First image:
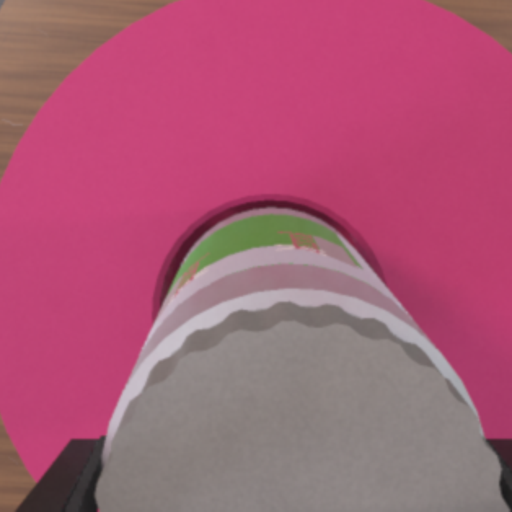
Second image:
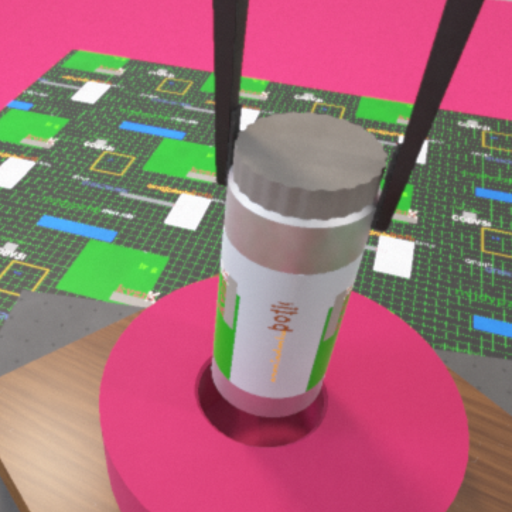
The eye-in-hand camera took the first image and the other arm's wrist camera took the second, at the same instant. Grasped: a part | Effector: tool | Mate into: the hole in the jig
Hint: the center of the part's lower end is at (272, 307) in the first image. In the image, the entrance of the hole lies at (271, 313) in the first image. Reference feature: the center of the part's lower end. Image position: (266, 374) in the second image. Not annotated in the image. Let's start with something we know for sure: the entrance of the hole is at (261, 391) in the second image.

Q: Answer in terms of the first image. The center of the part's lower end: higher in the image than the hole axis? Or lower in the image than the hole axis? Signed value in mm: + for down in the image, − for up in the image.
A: -4
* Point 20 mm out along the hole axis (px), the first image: (272, 329)
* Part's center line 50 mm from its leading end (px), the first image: (278, 356)
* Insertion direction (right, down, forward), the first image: [0.00, 0.00, 1.00]
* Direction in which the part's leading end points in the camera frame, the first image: [0.00, 0.00, 1.00]
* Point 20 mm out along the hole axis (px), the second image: (265, 367)
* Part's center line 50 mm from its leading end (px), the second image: (279, 306)
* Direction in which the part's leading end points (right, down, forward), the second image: [-0.01, 0.68, 0.74]
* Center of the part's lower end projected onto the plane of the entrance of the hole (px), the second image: (263, 386)
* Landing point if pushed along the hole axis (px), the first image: (271, 300)
